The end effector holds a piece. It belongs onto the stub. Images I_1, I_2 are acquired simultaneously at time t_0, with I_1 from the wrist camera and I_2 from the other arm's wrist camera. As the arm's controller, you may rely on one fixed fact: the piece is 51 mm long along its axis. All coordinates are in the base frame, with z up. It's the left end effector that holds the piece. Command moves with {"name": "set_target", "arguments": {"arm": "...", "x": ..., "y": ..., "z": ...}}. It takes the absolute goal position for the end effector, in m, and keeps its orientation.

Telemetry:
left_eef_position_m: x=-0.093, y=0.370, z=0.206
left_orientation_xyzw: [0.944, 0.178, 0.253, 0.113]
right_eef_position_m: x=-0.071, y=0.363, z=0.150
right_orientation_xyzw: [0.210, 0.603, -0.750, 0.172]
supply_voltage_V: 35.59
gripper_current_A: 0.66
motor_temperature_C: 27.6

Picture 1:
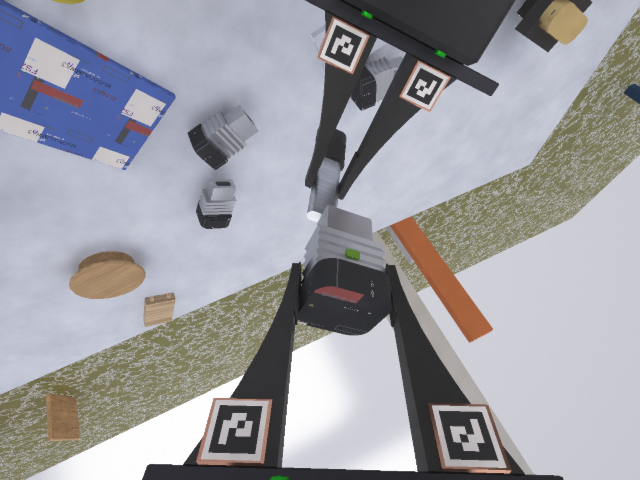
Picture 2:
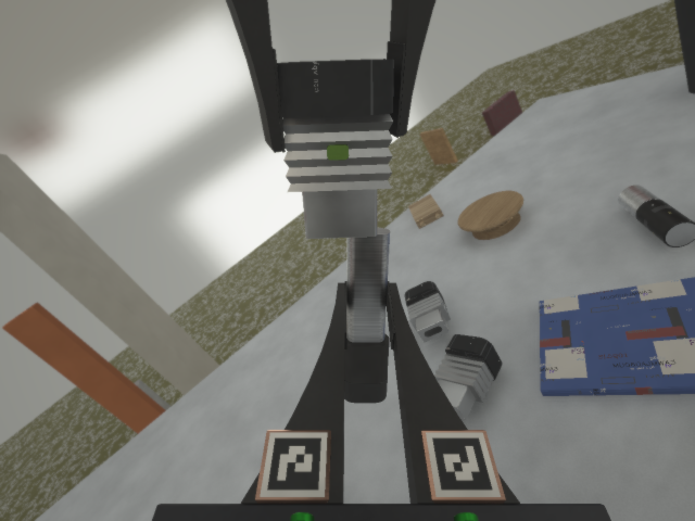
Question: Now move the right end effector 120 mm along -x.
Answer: {"name": "set_target", "arguments": {"arm": "right", "x": -0.191, "y": 0.363, "z": 0.150}}
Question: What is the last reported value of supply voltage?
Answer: 35.59 V
